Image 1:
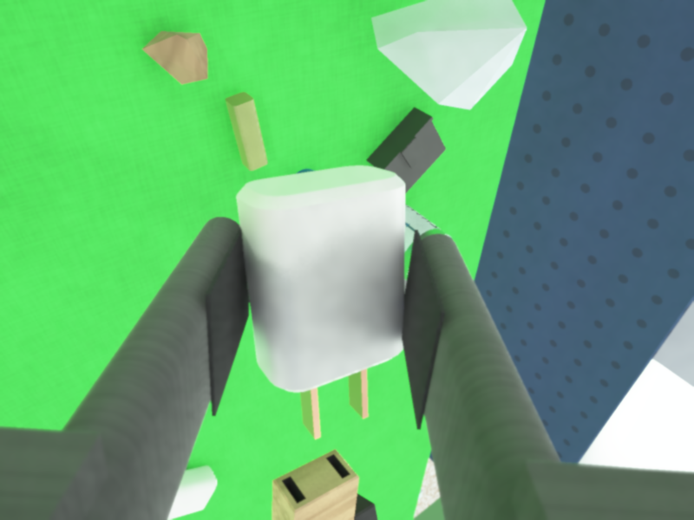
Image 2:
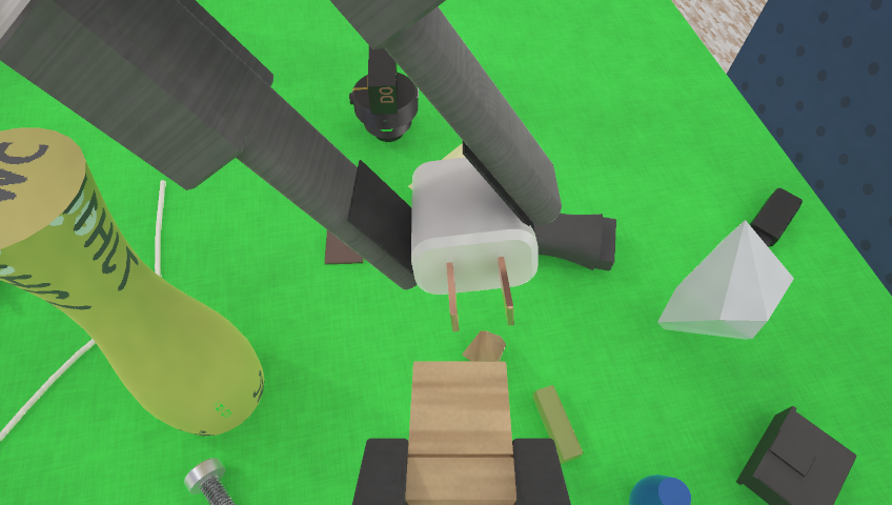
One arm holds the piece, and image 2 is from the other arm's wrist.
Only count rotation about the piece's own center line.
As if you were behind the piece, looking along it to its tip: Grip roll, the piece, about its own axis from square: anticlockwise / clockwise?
Anticlockwise

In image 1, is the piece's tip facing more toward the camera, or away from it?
Away

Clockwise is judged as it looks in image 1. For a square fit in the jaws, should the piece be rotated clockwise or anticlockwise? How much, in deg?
30° clockwise

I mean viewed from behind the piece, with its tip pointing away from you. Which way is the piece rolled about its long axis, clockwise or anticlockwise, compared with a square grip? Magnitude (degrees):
30° anticlockwise

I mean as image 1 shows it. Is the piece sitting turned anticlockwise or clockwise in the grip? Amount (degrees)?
30° anticlockwise
